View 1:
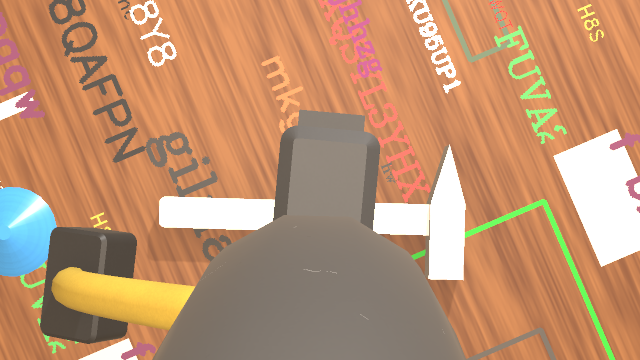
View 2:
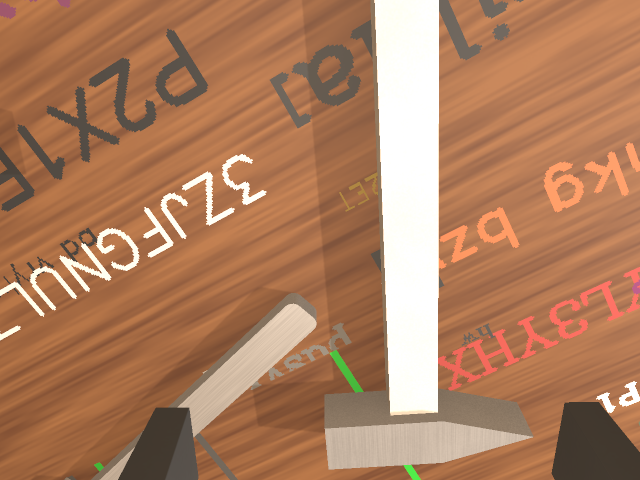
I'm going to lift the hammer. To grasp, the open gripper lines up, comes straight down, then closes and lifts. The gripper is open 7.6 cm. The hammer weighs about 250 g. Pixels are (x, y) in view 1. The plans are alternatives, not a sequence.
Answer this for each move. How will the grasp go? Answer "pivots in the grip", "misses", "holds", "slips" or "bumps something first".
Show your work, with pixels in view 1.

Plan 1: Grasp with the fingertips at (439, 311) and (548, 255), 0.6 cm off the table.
Way in: clear.
Between the pads: nothing. They close 0.3 cm to the side of it.
Answer: misses

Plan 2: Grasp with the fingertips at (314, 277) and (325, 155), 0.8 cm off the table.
Way in: clear.
The fingers overlap it by 0.8 cm from their tips.
Width at the pads: 1.9 cm
Once gripped, the pads press on it head-on.
Weight: about 250 g
Center of mass: (427, 223), 6.7 cm horizontally from the middle of where it's gripped
The pads can hold that.
Answer: holds

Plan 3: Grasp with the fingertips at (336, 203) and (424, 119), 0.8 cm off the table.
Way in: a finger hits the hammer at (339, 222).
Answer: bumps something first

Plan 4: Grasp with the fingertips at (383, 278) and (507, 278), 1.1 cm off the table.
Way in: clear.
The fingers overlap it by 1.0 cm from their tips.
Width at the pads: 2.0 cm
Once gripped, the pads press on it head-on.
Weight: about 250 g
Center of mass: (427, 223), 3.2 cm horizontally from the middle of where it's gripped
The pads can hold that.
Answer: holds

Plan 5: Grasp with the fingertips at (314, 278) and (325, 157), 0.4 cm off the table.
Way in: clear.
The fingers overlap it by 1.1 cm from their tips.
Width at the pads: 1.9 cm
Once gripped, the pads press on it head-on.
Weight: about 250 g
Center of mass: (427, 223), 6.6 cm horizontally from the middle of where it's gripped
The pads can hold that.
Answer: holds

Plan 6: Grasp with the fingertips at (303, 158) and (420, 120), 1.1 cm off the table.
Way in: clear.
Between the pads: nothing. They close 1.8 cm to the side of it.
Answer: misses
